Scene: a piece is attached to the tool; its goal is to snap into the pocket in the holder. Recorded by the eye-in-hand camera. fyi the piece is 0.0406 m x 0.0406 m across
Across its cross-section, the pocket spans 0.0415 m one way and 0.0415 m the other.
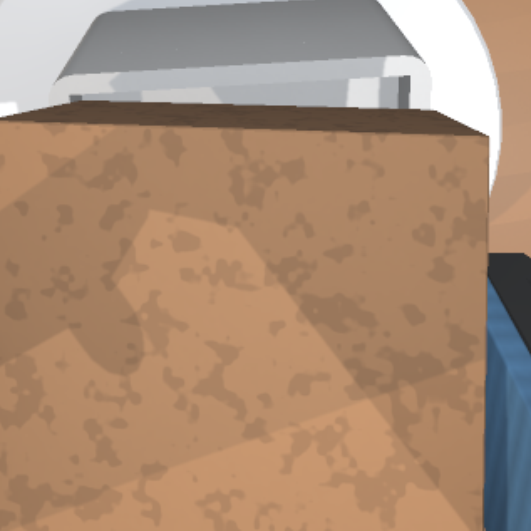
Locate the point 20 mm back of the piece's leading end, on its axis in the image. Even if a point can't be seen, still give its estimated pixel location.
[225, 362]
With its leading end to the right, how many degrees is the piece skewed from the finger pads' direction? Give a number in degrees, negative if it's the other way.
7.2
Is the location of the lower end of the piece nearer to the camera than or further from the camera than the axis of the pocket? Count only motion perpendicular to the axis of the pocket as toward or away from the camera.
nearer
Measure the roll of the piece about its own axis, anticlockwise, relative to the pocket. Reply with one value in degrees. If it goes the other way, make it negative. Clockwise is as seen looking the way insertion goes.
-3.2
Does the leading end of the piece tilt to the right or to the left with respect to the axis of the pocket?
right
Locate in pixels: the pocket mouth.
[247, 229]
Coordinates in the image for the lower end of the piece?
[248, 280]
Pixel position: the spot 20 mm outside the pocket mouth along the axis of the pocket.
[252, 345]
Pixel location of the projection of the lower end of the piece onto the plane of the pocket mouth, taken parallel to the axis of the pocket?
[246, 220]
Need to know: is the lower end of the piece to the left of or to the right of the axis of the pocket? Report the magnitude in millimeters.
0 mm
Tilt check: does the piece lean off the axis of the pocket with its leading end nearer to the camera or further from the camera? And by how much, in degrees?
further, 20.9°
